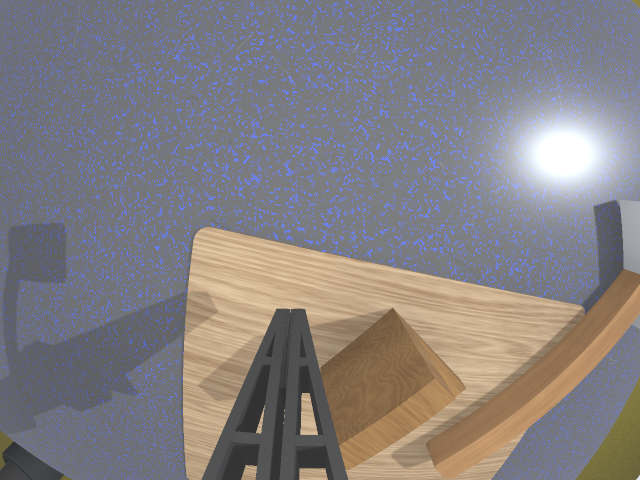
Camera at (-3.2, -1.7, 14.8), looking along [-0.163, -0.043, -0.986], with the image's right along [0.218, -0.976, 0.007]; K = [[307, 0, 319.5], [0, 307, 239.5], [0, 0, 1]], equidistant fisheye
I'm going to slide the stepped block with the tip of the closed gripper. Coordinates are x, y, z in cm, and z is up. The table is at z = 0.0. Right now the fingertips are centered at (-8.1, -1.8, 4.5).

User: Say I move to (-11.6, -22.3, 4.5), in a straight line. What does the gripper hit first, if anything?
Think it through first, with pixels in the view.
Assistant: Path of the gripper's tip: (291, 321) to (594, 401)
Height above the table: 4.5 cm to 4.5 cm
After 2.8 cm, a finger hits the stepped block at (393, 409).
Answer: The stepped block

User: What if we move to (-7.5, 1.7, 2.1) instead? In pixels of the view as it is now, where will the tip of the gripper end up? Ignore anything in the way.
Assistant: (222, 269)
